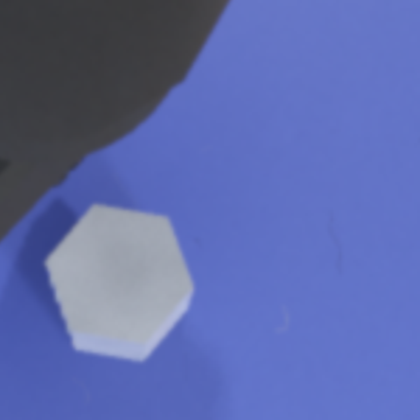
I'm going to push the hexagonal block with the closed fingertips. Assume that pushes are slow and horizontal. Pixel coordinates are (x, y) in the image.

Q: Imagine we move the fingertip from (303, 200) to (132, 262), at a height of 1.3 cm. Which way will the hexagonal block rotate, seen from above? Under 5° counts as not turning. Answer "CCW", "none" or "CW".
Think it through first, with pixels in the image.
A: In the image, it goes mostly left.
The center of mass is at (119, 286).
The push's line passes above the center of mass.
Pushing left, above the center of mass, turns it counterclockwise.
Answer: CCW
